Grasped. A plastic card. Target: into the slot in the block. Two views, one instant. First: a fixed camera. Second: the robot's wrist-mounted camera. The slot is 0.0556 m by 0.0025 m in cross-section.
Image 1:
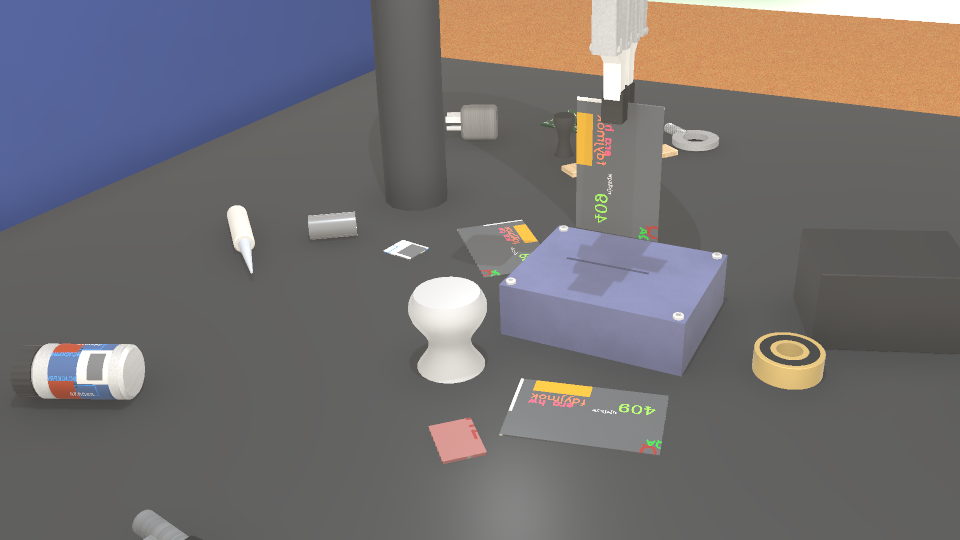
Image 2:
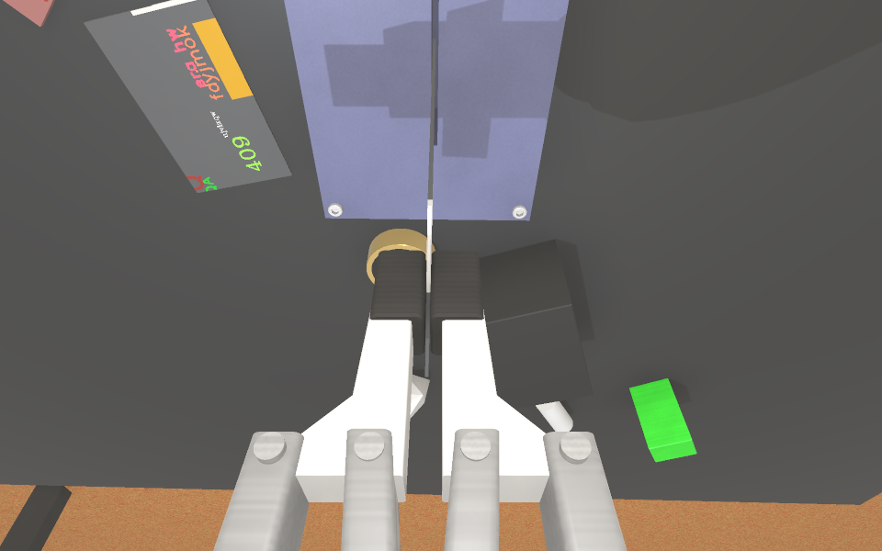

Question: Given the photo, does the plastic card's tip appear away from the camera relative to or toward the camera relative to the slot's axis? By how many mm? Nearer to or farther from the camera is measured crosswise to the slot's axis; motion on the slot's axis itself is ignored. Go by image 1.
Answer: toward, 2 mm
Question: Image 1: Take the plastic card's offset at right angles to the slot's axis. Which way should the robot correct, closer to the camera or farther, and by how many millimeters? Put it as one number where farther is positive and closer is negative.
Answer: +2 mm
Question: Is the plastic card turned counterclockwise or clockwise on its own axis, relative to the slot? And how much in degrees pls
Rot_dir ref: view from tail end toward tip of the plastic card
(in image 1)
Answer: clockwise, 0.9 deg
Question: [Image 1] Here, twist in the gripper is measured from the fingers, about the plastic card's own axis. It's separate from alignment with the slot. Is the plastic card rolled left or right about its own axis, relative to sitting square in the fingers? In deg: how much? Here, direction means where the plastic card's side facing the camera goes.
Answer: left, 1.8 deg
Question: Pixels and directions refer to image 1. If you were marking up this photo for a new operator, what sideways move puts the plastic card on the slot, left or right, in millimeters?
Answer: Left, 5 mm
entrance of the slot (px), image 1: x=607, y=265
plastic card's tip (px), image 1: x=615, y=234
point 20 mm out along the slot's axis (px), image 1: x=607, y=237
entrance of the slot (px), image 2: x=434, y=78
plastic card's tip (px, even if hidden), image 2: x=432, y=121
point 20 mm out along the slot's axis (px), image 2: x=434, y=101
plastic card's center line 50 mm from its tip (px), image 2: x=430, y=208
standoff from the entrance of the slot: 23 mm
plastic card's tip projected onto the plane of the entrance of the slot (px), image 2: x=433, y=92
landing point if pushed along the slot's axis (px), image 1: x=614, y=267
